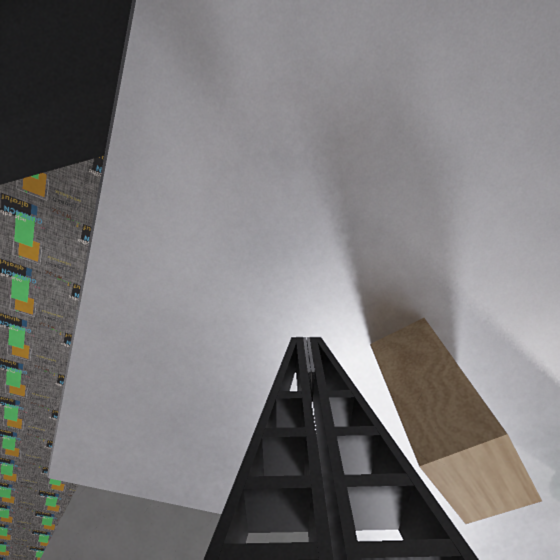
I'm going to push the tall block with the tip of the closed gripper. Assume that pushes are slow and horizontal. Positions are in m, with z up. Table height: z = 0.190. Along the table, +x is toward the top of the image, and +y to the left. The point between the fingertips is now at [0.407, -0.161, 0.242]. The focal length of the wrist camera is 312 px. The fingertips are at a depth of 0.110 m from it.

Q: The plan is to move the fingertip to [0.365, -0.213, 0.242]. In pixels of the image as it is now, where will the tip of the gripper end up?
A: [425, 427]

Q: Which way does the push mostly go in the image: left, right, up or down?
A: right

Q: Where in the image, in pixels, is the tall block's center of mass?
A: [442, 411]

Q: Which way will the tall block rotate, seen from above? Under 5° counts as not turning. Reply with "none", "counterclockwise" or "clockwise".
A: none

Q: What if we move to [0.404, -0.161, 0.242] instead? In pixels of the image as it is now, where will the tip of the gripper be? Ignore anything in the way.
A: [305, 359]

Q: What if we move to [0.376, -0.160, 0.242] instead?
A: [299, 410]
